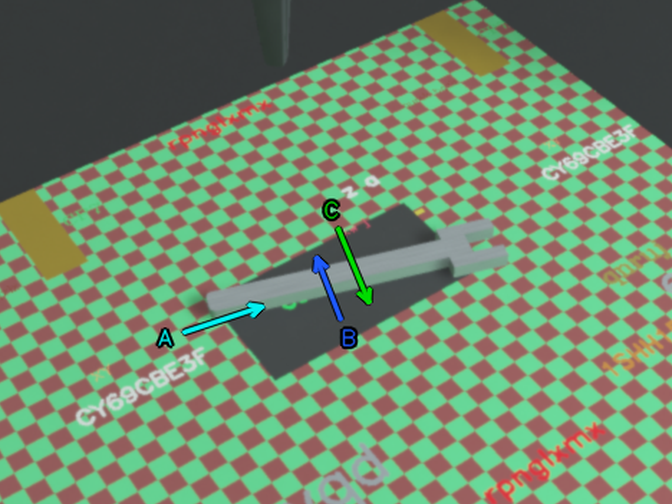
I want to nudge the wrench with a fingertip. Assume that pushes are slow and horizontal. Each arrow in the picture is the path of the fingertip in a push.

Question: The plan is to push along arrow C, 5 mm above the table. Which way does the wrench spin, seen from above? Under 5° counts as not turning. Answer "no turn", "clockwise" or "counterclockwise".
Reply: counterclockwise
